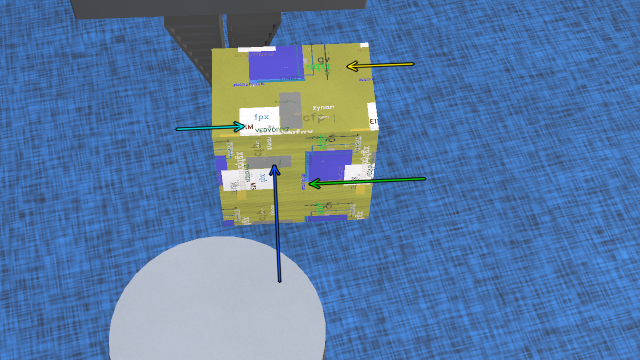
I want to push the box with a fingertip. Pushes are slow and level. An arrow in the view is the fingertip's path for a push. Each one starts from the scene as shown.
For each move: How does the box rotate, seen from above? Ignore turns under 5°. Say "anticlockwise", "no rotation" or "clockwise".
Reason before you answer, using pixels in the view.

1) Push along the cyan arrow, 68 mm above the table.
Center of mass: [293, 137]
Path: [176, 129] to [243, 126]
Looking along the push, its line passes 14 mm right of the center of mass.
Pushing on the right turns it counterclockwise.
Answer: anticlockwise

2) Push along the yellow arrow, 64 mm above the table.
Center of mass: [293, 137]
Path: [412, 63] to [348, 66]
Looking along the push, its line passes 22 mm right of the center of mass.
Pushing on the right turns it counterclockwise.
Answer: anticlockwise
